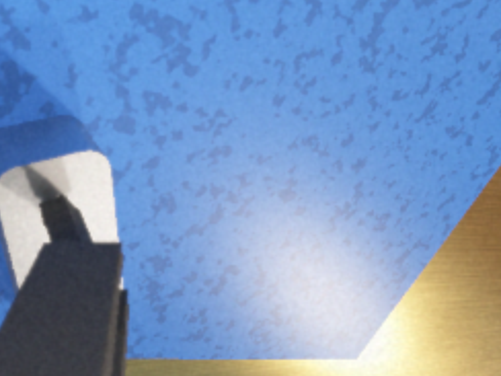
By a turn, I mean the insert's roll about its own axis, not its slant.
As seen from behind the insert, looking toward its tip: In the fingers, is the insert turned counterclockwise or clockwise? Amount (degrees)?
Counterclockwise, 31 deg
